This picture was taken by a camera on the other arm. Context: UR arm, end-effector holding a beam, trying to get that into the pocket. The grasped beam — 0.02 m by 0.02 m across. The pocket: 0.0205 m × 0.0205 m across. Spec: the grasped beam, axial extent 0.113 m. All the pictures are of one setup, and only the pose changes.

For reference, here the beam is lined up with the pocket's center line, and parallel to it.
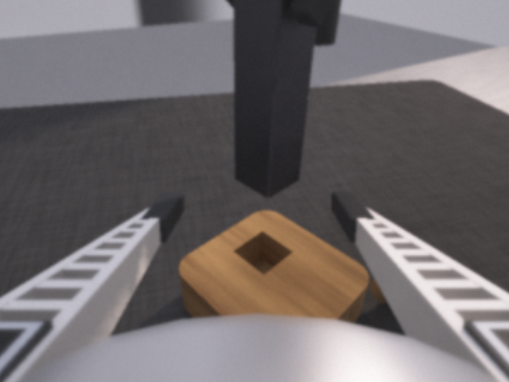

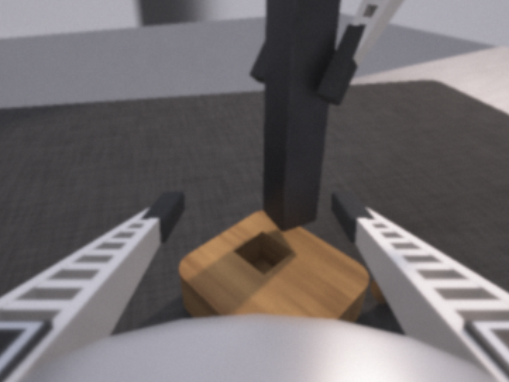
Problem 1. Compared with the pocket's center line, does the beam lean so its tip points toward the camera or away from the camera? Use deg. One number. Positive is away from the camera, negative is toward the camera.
-2

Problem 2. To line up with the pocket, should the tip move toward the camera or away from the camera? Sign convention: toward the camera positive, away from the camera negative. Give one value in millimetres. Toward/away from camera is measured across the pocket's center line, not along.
+14

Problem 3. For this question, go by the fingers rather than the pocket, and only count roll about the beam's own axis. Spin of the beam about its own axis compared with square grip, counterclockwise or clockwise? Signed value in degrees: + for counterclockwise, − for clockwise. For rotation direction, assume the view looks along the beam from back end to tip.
-23
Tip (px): (289, 214)

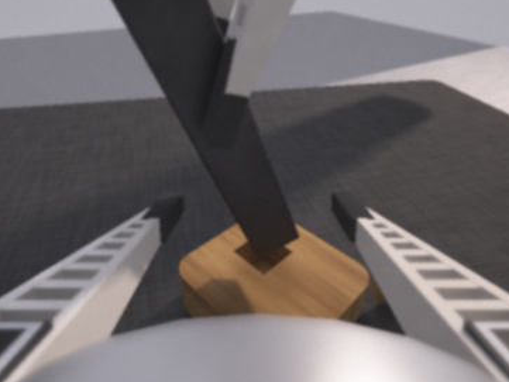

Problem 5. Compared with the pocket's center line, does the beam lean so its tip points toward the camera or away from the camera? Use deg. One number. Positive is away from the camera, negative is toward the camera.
+13

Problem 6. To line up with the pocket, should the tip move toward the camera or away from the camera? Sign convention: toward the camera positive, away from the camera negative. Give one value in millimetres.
-8

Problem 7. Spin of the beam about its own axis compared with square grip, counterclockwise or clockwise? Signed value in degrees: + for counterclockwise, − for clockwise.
0
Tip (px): (270, 232)

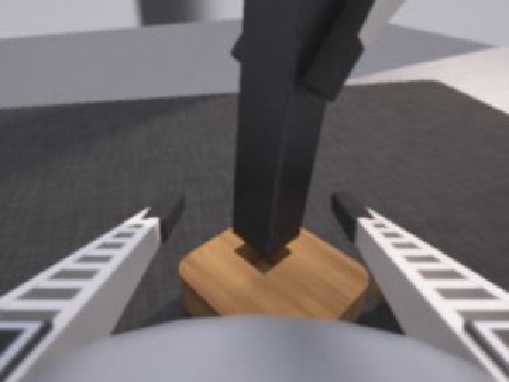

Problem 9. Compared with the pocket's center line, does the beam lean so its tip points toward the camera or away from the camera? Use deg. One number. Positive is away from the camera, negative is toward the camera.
+2

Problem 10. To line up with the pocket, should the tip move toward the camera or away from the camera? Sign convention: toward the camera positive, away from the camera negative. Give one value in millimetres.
-18

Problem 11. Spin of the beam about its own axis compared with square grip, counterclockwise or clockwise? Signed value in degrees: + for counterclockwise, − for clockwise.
0
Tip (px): (266, 232)

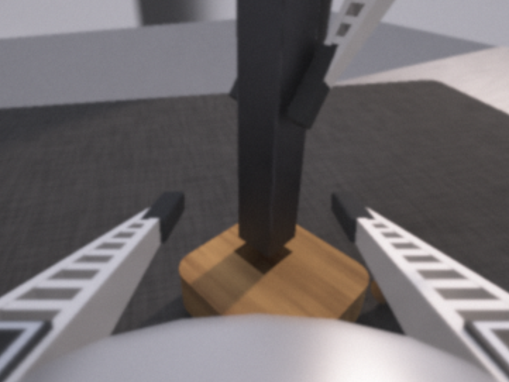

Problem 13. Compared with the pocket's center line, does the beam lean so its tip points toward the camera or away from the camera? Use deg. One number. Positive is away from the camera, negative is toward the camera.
0

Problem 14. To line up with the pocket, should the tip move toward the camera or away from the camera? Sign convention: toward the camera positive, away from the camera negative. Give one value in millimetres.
+2

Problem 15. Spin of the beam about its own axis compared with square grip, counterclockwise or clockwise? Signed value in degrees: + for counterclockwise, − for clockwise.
0
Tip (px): (266, 236)

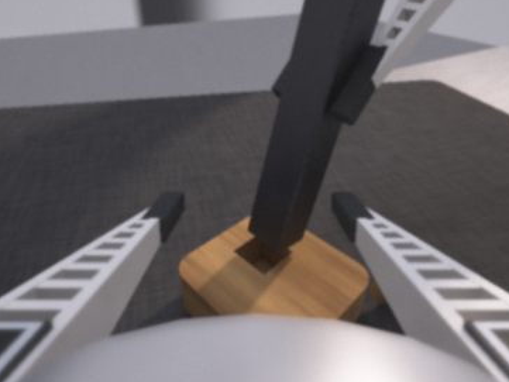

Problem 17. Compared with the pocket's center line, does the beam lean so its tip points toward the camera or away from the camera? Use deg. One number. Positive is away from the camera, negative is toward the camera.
-5

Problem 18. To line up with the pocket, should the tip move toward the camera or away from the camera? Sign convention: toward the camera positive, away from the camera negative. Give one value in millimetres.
+3

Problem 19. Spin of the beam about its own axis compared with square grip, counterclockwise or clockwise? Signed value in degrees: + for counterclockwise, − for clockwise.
+2
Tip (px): (275, 234)
